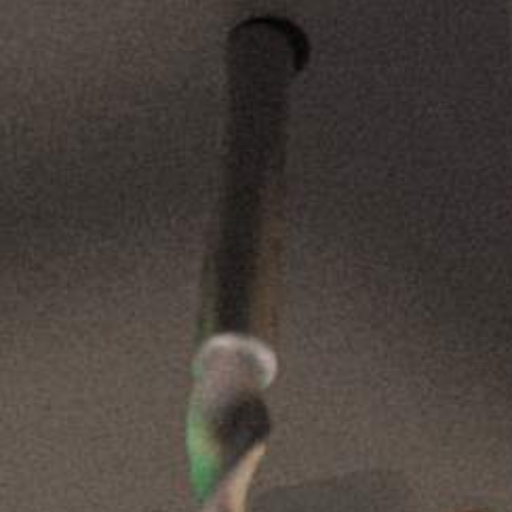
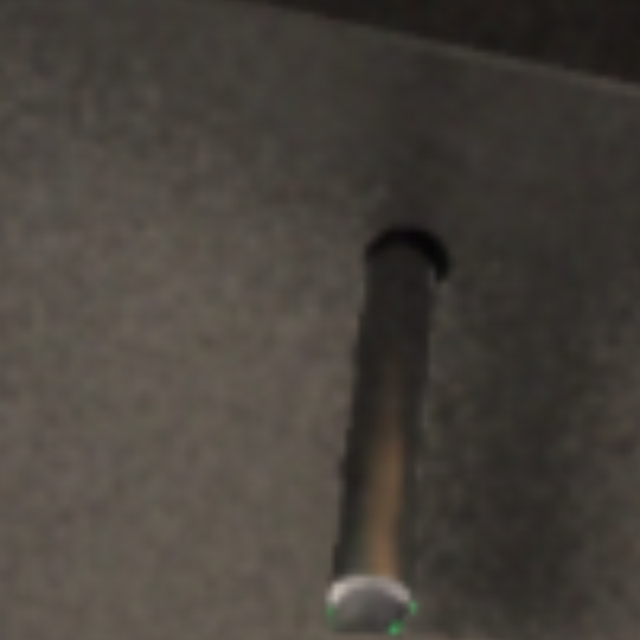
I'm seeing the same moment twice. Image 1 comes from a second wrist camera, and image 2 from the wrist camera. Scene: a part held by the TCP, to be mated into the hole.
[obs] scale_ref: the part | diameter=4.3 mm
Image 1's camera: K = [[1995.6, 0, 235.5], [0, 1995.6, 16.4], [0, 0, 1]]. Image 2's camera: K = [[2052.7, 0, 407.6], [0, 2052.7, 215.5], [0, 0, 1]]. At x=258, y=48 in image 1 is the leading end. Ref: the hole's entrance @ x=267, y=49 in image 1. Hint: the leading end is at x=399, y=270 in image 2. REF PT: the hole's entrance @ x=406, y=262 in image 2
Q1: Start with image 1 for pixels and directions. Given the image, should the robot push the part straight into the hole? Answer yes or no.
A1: No. Shift the part 0.6 mm right. Then slide it straight in.
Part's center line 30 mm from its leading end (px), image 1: x=231, y=405
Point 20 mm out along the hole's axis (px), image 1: x=256, y=271
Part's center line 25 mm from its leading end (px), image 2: x=372, y=570
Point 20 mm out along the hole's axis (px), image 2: x=389, y=491
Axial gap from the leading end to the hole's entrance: 0.2 mm
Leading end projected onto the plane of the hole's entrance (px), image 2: x=400, y=268
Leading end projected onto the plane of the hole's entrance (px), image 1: x=258, y=46
